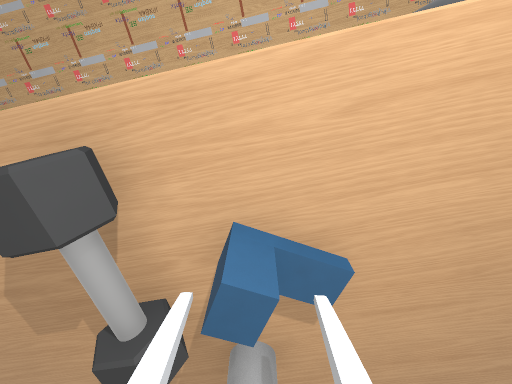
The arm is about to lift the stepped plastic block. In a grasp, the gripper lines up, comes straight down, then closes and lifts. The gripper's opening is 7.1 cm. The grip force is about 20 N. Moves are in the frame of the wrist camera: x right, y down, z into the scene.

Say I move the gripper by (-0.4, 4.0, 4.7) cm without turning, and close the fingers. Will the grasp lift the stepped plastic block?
No

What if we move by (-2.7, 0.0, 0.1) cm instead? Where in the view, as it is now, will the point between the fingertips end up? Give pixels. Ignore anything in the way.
(208, 295)

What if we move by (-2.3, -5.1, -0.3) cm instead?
(213, 209)

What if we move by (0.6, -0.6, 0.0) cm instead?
(264, 286)

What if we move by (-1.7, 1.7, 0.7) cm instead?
(225, 318)

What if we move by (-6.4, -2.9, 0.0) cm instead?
(143, 246)

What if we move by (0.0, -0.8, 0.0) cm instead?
(253, 281)
